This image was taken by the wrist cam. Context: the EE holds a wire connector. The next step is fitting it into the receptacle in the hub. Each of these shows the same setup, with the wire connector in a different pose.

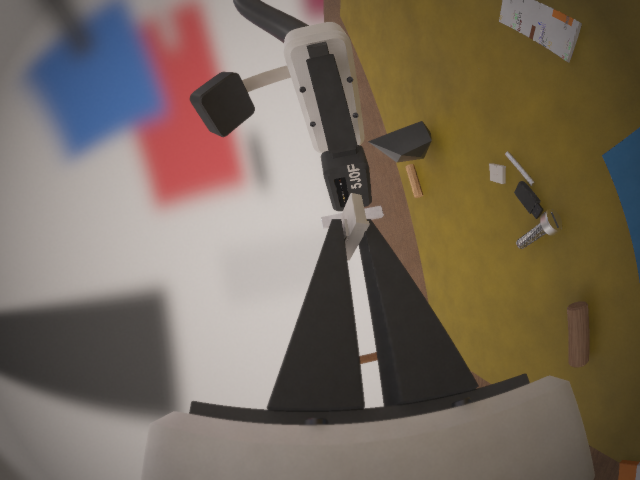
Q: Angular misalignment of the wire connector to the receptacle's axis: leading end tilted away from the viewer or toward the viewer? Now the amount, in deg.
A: away, 10.5°
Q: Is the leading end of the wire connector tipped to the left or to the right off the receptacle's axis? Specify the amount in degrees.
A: right, 1.7°
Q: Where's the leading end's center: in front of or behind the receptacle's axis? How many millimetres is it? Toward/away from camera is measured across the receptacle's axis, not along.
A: in front, 1.7 mm
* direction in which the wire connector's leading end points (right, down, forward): [-0.03, -0.76, 0.65]

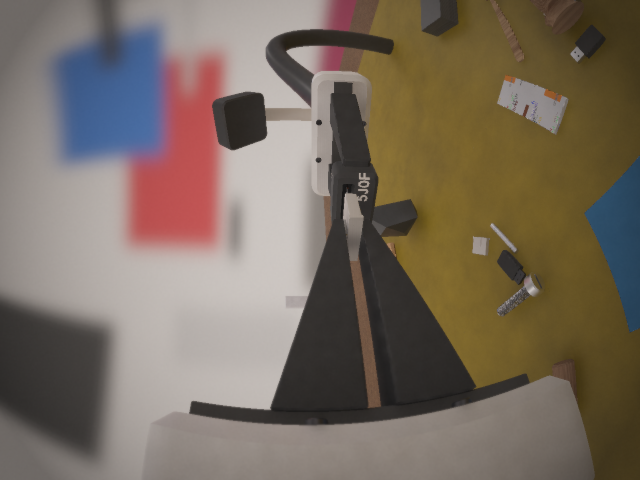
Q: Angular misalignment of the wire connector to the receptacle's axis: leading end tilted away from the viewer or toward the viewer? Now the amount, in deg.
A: 0.0°
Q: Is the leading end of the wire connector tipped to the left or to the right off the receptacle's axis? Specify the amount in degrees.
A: 0.0°
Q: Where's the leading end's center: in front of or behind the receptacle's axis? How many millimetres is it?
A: 0.0 mm
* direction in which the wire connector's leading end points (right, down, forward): [-0.02, -0.66, 0.75]

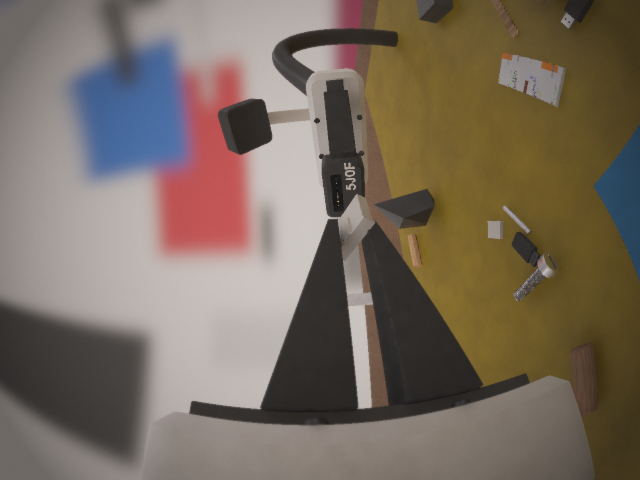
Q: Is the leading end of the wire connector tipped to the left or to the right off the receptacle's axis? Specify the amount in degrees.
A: left, 3.0°
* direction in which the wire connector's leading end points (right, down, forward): [-0.02, -0.66, 0.75]

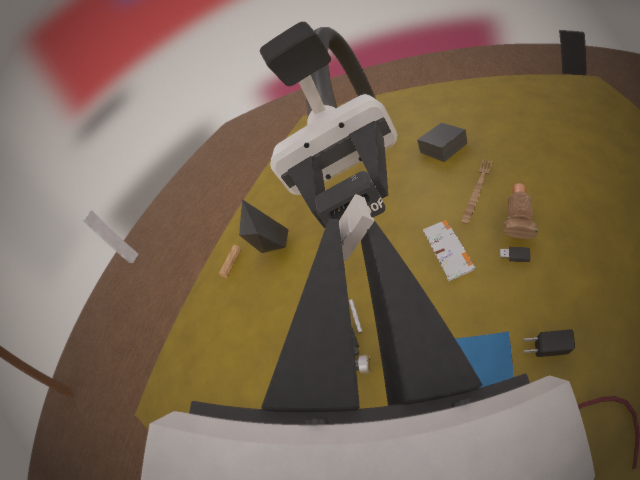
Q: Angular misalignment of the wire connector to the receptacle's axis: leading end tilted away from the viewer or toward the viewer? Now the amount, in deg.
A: away, 1.6°
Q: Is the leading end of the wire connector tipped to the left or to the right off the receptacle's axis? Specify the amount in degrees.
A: right, 1.7°
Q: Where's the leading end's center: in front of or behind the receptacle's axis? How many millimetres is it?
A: in front, 3.6 mm
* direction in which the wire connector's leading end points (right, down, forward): [-0.03, -0.63, 0.78]

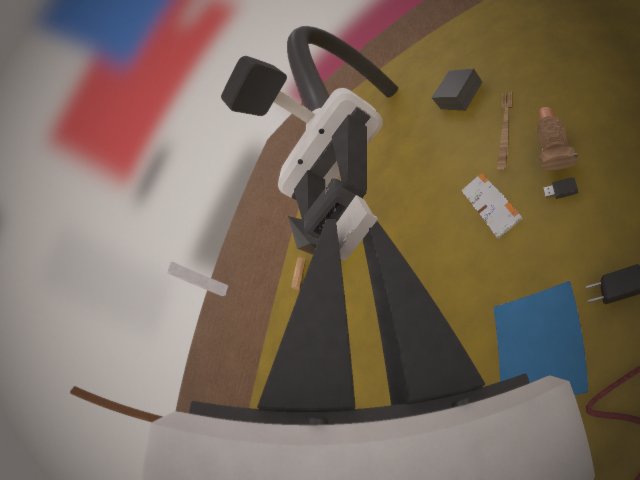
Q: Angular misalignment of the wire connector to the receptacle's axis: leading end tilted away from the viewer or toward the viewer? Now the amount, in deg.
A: away, 6.8°
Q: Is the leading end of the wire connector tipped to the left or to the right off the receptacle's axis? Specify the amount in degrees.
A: left, 5.7°
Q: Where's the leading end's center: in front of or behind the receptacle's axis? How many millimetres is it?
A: in front, 10.7 mm
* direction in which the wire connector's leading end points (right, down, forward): [-0.10, -0.55, 0.83]

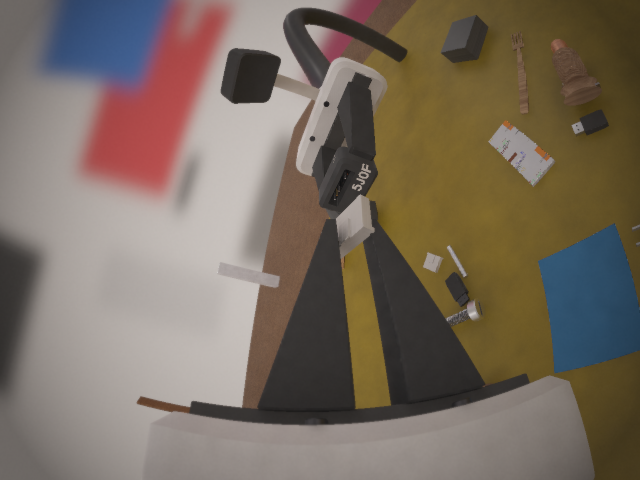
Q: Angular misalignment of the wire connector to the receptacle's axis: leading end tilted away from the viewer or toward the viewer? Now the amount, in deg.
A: toward, 7.4°
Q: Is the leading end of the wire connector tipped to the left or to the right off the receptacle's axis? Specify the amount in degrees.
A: right, 3.9°
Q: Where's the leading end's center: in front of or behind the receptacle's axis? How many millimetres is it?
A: behind, 1.2 mm
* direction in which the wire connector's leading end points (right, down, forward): [0.05, -0.80, 0.60]

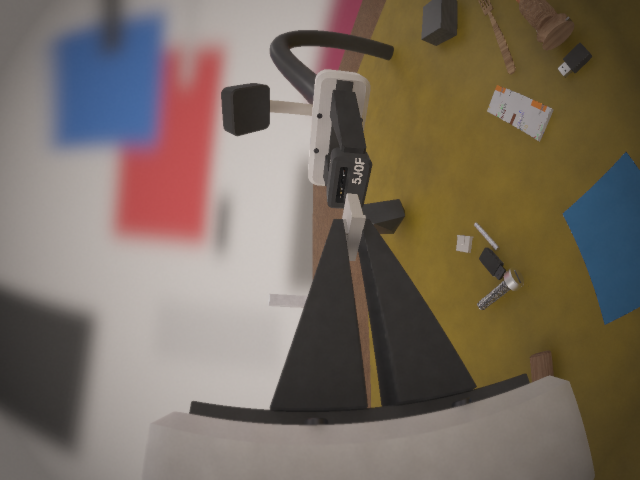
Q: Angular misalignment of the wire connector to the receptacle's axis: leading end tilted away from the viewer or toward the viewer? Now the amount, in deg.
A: toward, 0.2°
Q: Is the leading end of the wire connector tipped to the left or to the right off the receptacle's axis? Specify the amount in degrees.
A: left, 0.5°
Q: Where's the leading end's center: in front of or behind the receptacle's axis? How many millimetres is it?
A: behind, 0.1 mm
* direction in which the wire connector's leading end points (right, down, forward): [-0.03, -0.66, 0.75]

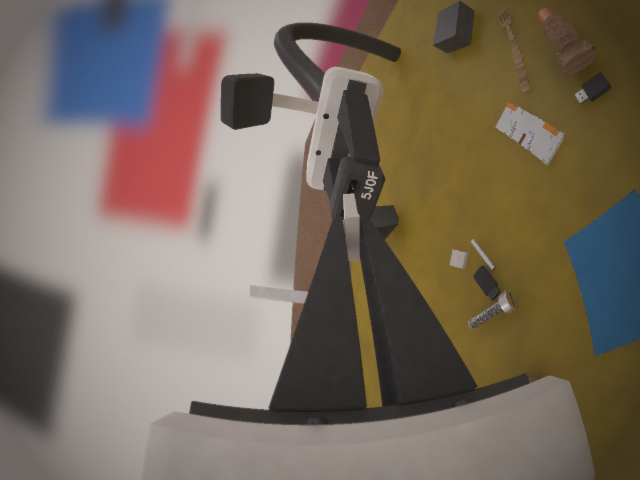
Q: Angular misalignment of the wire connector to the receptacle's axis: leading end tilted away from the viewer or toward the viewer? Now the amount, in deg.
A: away, 2.3°
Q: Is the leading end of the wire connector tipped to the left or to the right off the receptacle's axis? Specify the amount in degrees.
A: right, 1.5°
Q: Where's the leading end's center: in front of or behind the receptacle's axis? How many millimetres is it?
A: behind, 0.2 mm
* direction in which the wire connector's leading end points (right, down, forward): [0.01, -0.65, 0.76]
